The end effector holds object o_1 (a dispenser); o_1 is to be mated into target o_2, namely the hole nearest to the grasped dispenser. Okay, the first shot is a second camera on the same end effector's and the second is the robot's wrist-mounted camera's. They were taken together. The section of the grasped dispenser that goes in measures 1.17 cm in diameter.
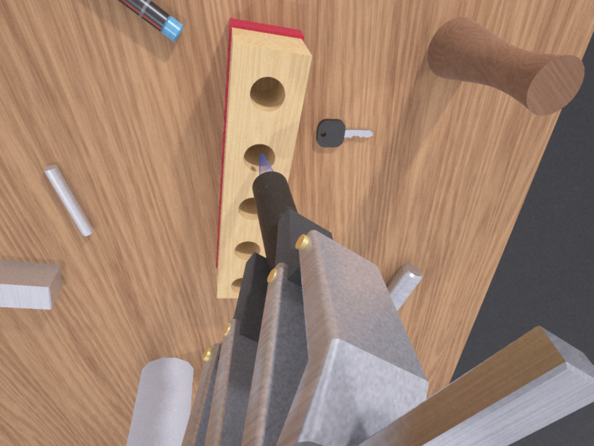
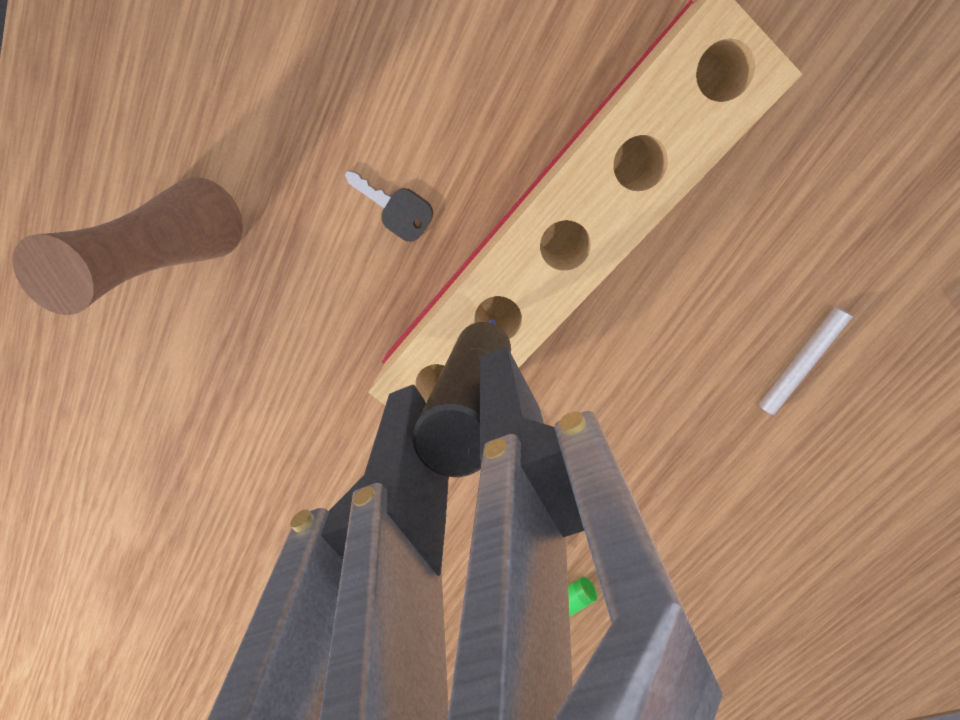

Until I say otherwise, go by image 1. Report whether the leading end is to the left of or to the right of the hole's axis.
right

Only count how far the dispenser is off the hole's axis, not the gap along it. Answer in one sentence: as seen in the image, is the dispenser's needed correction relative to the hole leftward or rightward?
Its needed correction is leftward.

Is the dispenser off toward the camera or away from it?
toward

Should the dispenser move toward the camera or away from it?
away

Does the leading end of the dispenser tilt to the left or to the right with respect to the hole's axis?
left

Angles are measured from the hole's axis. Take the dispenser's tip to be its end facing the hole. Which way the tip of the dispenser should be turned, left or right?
It should be turned to the right.

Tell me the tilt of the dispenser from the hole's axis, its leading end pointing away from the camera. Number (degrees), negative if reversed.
-1

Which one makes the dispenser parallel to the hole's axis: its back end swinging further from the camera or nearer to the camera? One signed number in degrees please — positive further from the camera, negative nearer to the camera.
-1
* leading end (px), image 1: [261, 154]
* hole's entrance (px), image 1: [259, 158]
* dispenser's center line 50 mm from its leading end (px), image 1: [275, 207]
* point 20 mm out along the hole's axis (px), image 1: [262, 176]
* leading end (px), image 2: [492, 322]
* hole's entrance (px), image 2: [498, 319]
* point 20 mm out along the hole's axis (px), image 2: [496, 336]
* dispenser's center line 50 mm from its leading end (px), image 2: [477, 366]
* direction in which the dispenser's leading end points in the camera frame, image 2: [0.11, -0.33, 0.94]
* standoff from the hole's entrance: 0.2 mm
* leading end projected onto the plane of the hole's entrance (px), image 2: [492, 322]
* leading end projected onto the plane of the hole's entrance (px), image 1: [261, 154]

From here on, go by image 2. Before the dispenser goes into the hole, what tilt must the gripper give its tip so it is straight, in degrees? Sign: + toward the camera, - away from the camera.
+2°

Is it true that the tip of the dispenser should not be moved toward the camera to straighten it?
No
